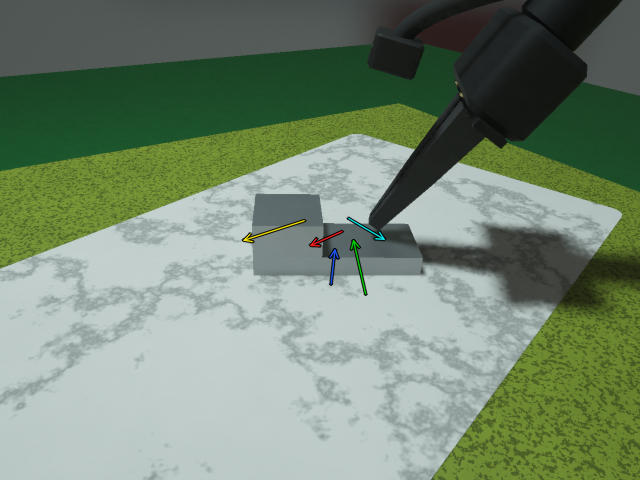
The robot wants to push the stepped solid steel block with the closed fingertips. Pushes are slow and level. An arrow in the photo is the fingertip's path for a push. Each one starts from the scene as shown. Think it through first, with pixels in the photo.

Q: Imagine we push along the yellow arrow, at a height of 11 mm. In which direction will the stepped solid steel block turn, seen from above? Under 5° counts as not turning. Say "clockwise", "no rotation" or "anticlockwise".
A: Center of mass: [316, 238]
Path: [304, 220] to [244, 240]
Looking along the push, its line passes 40 mm right of the center of mass.
Pushing on the right turns it counterclockwise.
Answer: anticlockwise

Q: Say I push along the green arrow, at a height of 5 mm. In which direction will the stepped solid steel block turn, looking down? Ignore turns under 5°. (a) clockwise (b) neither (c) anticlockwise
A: Center of mass: [316, 238]
Path: [365, 294] to [353, 240]
Looking along the push, its line passes 34 mm right of the center of mass.
Pushing on the right turns it counterclockwise.
Answer: c
